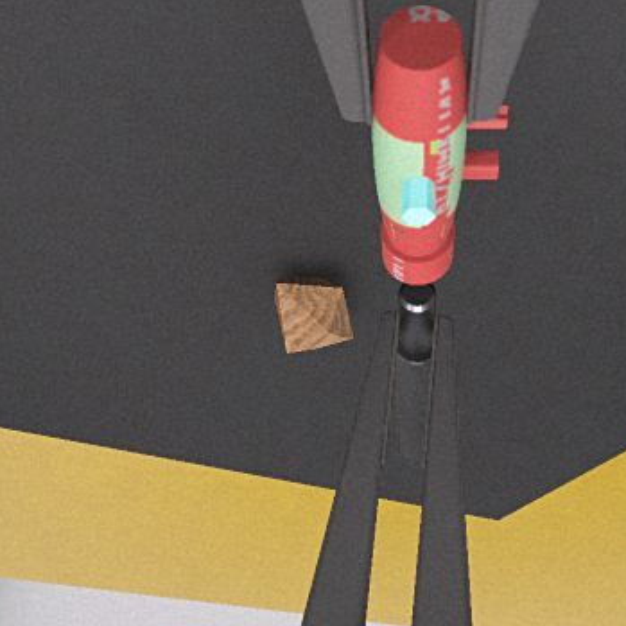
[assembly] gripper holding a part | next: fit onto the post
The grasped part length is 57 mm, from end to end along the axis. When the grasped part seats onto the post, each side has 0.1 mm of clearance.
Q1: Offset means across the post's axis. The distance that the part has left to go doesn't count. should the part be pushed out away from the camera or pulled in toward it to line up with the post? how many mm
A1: pushed out away from the camera, 3.7 mm
